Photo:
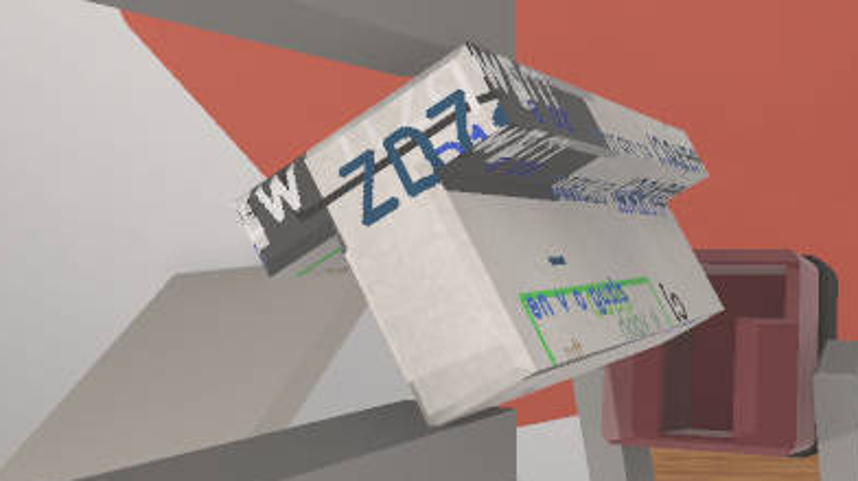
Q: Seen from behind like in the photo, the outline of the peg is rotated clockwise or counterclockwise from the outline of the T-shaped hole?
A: counterclockwise
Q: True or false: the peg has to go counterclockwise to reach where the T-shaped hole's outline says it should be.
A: False.
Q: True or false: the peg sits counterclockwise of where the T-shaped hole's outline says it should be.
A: True.
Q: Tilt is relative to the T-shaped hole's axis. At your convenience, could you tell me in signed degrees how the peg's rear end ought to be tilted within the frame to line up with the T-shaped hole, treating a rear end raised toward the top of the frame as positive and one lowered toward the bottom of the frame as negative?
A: +7°
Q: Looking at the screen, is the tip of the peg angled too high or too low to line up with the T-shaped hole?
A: Too high
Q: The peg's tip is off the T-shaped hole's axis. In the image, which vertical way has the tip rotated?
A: Up
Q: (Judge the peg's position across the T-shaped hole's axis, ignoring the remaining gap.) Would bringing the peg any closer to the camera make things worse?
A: No
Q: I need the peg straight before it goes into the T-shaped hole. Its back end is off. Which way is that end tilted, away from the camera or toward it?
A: Toward the camera.
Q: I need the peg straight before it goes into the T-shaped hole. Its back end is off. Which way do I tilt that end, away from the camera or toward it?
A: Away from the camera.
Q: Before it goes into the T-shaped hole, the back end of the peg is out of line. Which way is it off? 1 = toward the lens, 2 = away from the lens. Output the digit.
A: 1
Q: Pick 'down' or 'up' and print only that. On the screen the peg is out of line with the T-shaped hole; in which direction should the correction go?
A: down
